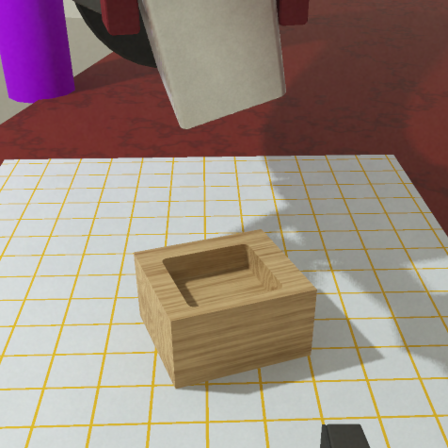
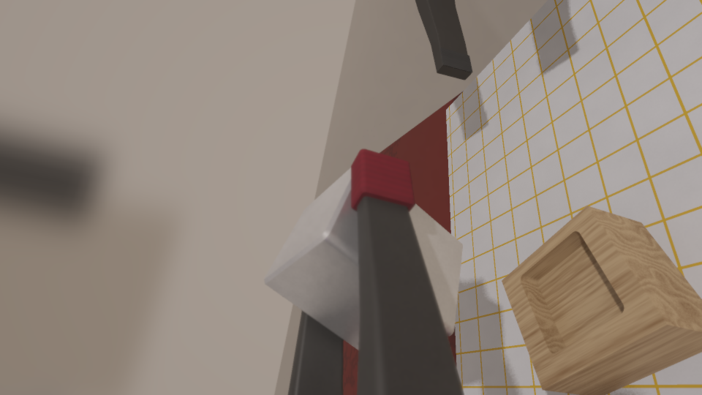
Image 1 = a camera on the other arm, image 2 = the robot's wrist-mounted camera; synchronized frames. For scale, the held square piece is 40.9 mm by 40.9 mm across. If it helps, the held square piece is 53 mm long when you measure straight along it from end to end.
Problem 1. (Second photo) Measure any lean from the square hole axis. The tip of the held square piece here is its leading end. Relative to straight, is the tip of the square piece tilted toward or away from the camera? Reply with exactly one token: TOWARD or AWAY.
AWAY
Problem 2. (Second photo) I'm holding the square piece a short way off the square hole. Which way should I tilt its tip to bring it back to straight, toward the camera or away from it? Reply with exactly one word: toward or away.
toward
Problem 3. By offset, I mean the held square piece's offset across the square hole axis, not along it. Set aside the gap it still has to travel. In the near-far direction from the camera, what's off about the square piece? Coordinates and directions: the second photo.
It's too near the camera.
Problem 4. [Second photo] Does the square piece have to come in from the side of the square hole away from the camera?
No
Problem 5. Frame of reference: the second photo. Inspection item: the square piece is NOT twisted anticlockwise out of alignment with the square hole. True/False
True
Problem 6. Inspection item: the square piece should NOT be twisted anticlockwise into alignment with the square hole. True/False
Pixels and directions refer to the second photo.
False
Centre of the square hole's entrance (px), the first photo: (220, 273)
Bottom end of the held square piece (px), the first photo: (220, 82)
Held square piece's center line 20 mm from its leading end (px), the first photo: (209, 34)
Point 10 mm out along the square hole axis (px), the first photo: (220, 252)
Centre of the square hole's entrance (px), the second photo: (564, 291)
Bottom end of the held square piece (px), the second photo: (419, 302)
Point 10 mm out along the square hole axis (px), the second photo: (546, 287)
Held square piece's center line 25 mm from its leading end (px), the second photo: (371, 264)
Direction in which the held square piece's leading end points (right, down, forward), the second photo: [0.75, 0.62, 0.23]
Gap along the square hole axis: 74.1 mm
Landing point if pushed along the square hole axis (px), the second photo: (569, 330)
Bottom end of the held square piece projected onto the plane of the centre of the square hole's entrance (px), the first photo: (221, 253)
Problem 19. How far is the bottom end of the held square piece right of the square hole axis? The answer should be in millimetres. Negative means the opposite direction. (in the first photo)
0.6
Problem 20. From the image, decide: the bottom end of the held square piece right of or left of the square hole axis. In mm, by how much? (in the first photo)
0.6 mm right
